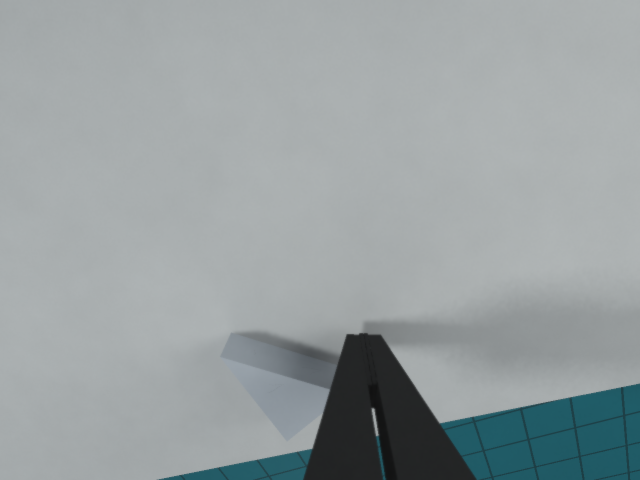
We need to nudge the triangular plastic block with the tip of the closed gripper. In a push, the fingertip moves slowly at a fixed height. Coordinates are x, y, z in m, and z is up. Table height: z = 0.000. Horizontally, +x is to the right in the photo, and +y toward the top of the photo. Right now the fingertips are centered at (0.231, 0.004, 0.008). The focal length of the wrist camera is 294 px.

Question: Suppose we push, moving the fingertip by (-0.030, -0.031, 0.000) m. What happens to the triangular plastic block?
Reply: It slides, and turns clockwise by about 35° (seen from above).

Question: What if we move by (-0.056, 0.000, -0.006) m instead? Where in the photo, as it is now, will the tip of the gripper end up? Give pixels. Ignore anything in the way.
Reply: (258, 336)

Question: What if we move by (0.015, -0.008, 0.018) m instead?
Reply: (396, 382)

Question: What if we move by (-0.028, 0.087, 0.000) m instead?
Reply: (306, 176)

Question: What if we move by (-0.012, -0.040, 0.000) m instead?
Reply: (337, 400)
